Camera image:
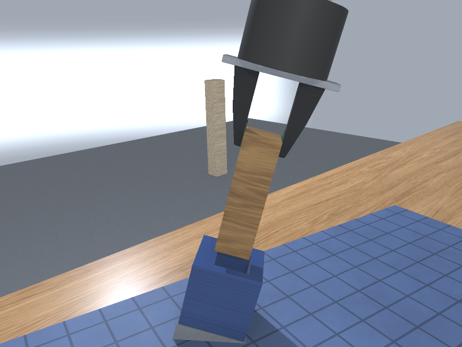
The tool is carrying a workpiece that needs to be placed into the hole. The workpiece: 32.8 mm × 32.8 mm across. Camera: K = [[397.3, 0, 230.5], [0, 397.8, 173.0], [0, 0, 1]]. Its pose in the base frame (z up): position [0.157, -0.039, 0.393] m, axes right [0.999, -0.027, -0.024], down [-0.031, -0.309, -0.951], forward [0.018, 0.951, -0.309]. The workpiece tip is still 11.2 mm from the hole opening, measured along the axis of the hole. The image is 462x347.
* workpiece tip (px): (233, 248)
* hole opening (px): (233, 260)
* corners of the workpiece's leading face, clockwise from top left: (219, 237), (249, 245), (247, 260), (215, 251)
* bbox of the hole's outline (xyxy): [213, 247, 251, 274]
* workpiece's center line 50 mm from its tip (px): (246, 200)
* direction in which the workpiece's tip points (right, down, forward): [-0.23, 0.93, 0.28]

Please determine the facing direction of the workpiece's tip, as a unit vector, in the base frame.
[-0.26, -0.02, -0.97]

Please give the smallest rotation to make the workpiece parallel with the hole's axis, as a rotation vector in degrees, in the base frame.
[3, 0, -1]

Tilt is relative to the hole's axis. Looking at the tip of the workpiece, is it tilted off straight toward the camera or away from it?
Toward

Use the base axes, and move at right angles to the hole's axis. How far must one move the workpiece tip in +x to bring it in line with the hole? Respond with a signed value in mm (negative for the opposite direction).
3
